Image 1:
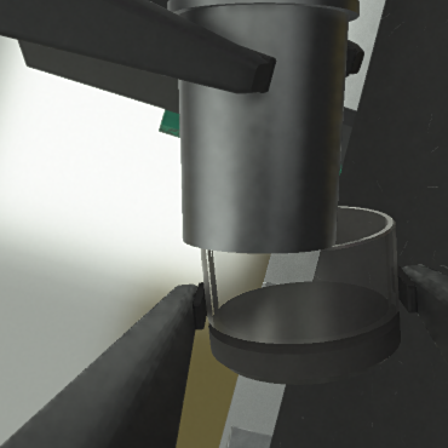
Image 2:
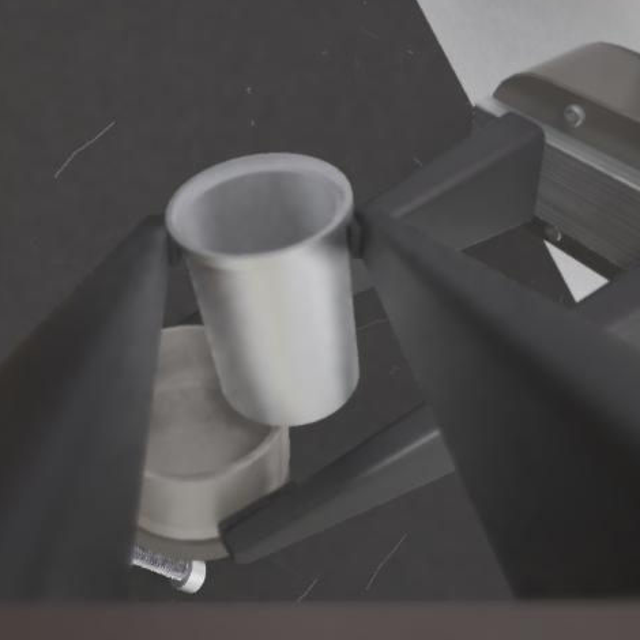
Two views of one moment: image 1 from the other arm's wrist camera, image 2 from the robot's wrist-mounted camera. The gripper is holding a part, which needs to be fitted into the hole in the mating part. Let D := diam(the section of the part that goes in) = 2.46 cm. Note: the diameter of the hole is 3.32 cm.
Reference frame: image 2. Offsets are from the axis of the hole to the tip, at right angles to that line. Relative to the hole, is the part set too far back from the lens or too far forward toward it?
Too far back from the lens, 2.7 mm.

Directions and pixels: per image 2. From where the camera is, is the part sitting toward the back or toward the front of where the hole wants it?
back

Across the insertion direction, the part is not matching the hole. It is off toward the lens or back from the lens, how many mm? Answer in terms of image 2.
Back from the lens, 2.7 mm.

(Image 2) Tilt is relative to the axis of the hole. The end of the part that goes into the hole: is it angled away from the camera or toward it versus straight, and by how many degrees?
Toward the camera, 3°

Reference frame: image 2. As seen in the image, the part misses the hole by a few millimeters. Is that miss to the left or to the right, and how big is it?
To the right, 18.2 mm

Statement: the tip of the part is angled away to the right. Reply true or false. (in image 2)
true

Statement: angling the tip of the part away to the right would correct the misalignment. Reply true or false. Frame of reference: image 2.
false

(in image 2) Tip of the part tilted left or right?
Right
